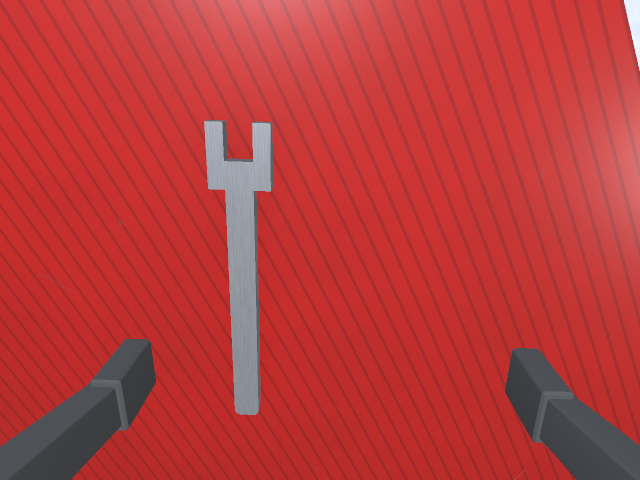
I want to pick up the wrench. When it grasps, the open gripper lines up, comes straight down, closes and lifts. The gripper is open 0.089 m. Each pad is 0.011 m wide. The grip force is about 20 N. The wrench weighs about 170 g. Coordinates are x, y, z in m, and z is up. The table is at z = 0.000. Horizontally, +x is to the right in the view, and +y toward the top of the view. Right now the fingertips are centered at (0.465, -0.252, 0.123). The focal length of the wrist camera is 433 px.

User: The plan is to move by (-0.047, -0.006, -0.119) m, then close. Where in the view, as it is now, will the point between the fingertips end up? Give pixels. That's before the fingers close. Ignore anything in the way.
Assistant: (240, 233)

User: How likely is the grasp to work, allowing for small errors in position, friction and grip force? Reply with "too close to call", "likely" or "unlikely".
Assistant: likely
